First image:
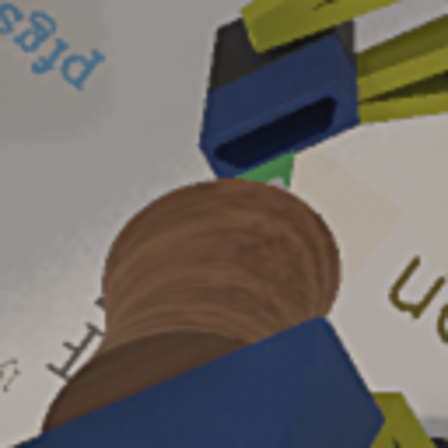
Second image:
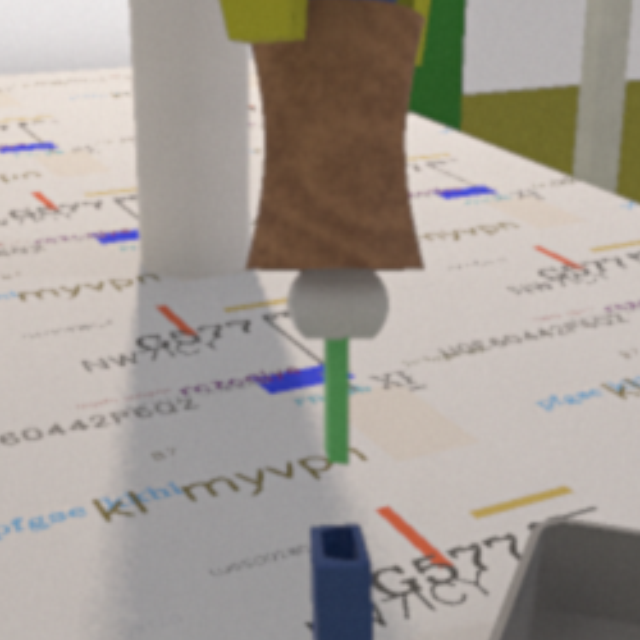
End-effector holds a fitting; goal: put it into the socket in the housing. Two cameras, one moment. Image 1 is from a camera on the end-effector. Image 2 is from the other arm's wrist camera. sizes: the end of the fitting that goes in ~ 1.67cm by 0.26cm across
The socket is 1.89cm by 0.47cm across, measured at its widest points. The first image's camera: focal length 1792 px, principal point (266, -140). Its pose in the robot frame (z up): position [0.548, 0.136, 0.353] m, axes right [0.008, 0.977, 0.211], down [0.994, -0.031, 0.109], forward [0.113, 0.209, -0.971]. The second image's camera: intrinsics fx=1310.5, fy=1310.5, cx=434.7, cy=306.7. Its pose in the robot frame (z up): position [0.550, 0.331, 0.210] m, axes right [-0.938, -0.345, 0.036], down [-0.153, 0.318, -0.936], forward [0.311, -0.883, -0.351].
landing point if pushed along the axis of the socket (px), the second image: (338, 534)
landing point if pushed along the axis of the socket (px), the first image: (247, 148)
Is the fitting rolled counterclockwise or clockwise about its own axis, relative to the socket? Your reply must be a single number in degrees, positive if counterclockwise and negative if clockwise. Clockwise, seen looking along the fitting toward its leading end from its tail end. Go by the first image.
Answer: 1
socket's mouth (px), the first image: (278, 135)
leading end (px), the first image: (244, 182)
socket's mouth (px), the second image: (338, 542)
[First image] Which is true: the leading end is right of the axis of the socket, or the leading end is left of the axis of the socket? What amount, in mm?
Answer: left, 4.1 mm
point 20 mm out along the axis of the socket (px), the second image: (334, 397)
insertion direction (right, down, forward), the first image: [0.03, -0.26, 0.96]
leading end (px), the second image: (335, 457)
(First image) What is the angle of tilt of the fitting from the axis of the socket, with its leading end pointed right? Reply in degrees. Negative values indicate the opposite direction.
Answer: 4
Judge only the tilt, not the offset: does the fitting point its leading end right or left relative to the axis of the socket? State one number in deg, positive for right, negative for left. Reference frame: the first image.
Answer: 4
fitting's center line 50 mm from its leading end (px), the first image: (192, 388)
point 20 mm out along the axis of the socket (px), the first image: (275, 200)
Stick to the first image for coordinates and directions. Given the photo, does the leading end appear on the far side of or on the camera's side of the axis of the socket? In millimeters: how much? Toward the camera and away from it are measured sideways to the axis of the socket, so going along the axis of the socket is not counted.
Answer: far side, 2.3 mm
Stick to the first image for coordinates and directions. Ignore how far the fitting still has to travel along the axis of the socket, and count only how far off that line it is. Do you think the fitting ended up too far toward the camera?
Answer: No
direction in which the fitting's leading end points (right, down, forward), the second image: [0.00, 1.00, 0.01]
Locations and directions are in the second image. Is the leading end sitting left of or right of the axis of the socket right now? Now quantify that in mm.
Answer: left, 0.1 mm
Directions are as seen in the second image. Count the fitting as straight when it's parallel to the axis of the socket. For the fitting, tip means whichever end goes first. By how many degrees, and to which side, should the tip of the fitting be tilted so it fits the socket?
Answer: 2° to the right
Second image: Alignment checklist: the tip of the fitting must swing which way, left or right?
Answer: right
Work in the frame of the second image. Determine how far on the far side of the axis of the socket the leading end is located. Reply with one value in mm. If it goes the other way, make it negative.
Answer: 4.7
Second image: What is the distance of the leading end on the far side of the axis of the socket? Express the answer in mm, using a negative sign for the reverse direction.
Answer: 4.7
